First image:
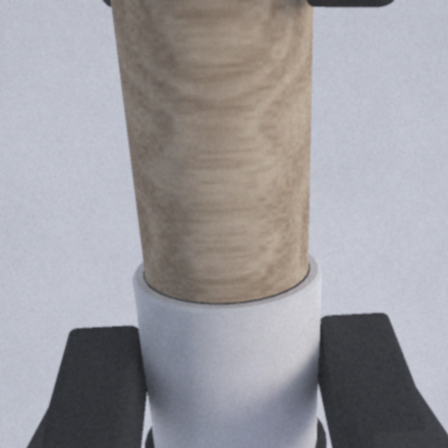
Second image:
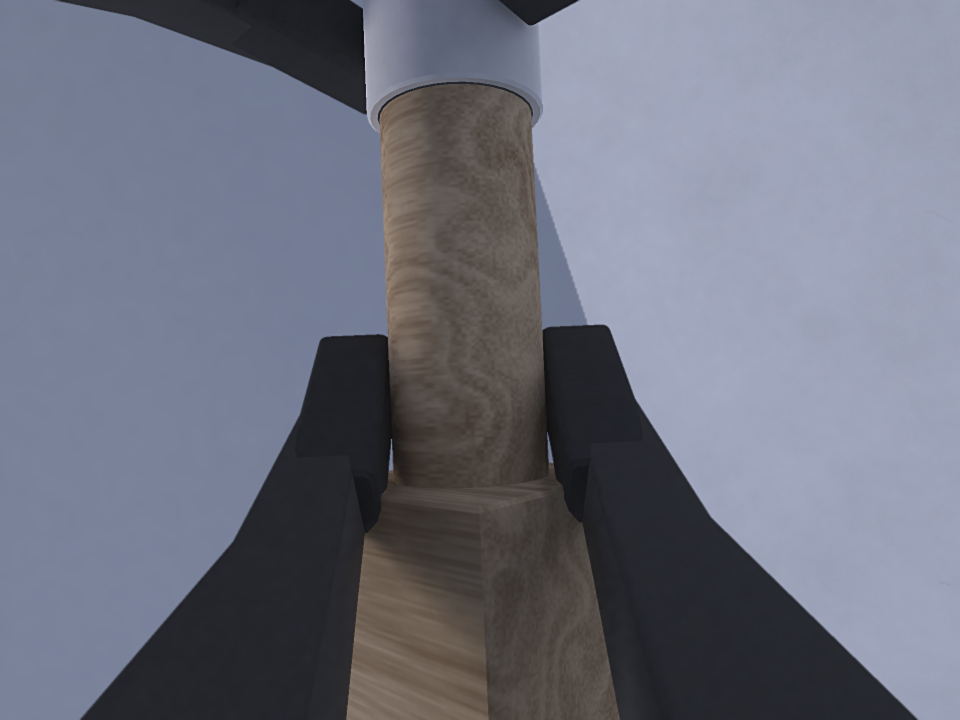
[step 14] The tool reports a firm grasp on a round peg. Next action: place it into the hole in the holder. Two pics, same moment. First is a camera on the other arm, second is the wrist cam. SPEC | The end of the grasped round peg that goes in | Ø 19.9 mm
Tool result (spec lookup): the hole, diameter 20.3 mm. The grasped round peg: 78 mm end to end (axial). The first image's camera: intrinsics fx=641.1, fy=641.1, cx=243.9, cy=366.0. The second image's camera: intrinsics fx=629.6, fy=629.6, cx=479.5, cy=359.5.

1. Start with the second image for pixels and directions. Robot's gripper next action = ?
It's lined up and straight, so push it straight in.
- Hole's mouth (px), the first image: [226, 268]
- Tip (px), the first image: [226, 266]
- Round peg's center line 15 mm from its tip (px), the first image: [219, 139]
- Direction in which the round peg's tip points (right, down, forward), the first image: [0.03, 0.85, 0.52]
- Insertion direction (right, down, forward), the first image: [0.03, 0.85, 0.52]
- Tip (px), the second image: [455, 120]
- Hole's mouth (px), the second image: [455, 119]
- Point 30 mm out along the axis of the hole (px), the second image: [465, 346]
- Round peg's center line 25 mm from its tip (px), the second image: [464, 309]
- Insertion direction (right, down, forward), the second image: [-0.05, -1.00, 0.05]
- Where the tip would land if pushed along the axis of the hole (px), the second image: [455, 119]
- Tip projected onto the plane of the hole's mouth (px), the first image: [226, 268]
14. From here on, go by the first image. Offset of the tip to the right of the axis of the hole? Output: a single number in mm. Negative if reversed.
0.0
